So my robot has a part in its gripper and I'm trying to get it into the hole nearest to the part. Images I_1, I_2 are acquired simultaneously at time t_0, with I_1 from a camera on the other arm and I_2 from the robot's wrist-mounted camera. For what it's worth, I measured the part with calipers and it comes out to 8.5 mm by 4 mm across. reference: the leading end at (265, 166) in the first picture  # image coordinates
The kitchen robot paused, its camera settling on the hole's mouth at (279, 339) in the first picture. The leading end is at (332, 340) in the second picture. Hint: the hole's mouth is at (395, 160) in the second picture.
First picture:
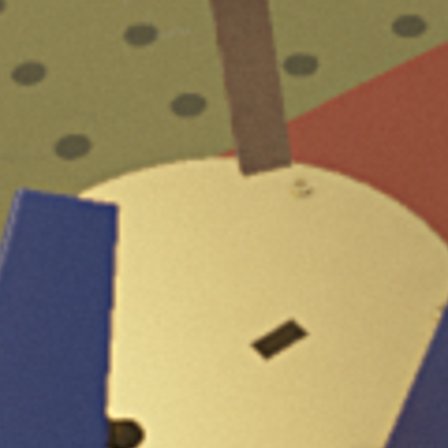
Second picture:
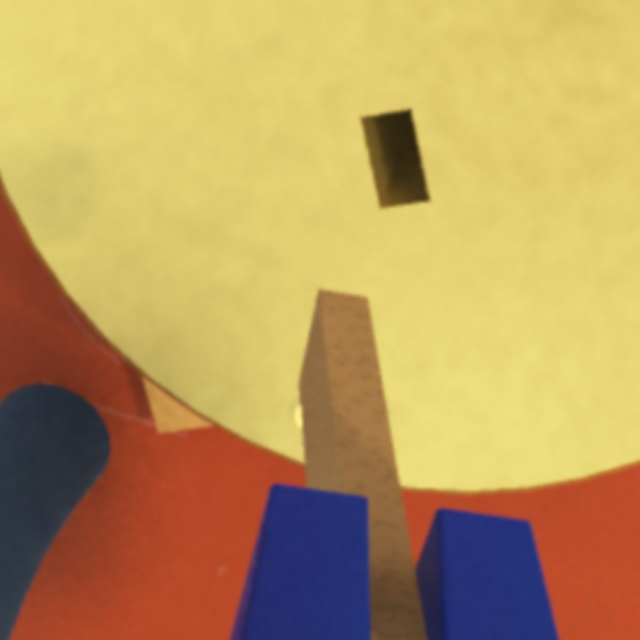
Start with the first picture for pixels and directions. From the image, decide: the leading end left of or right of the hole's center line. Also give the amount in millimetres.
0.2 mm right
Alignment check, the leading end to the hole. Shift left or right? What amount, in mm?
0.2 mm left
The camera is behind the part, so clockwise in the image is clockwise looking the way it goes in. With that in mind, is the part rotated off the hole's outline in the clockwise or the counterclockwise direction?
It's rotated off in the clockwise direction.
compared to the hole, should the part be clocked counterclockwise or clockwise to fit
counterclockwise
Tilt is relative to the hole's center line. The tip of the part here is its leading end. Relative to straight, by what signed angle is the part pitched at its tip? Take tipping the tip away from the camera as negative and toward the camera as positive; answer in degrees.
+11°
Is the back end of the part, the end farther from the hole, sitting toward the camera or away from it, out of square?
Away from it
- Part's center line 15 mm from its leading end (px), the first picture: (252, 88)
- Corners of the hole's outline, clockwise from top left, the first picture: (249, 343), (292, 317), (309, 334), (266, 360)
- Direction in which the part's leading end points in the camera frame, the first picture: [0.13, 0.82, 0.56]
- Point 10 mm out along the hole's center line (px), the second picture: (382, 194)
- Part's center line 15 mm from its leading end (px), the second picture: (343, 429)
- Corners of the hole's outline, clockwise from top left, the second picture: (360, 117), (411, 109), (429, 202), (379, 209)
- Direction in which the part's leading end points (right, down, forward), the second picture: [-0.08, -0.50, 0.86]
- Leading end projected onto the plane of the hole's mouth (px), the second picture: (397, 163)
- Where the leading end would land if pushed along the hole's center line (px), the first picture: (280, 337)
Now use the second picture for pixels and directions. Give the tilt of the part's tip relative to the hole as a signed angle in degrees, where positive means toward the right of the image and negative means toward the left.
-11°
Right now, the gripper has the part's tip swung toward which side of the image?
Left
